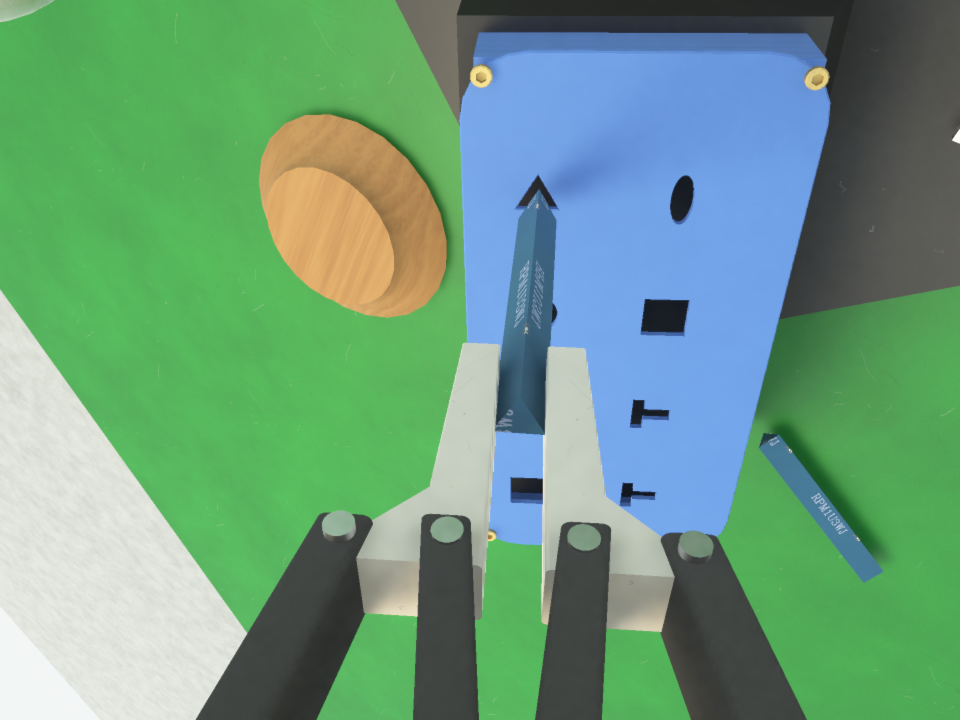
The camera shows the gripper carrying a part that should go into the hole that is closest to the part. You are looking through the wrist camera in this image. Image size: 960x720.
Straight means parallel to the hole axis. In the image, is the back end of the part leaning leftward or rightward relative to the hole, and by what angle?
Leftward, 2°
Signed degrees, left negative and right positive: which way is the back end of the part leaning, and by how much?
-2°
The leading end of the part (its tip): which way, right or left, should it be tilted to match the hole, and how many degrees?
Left, 2°
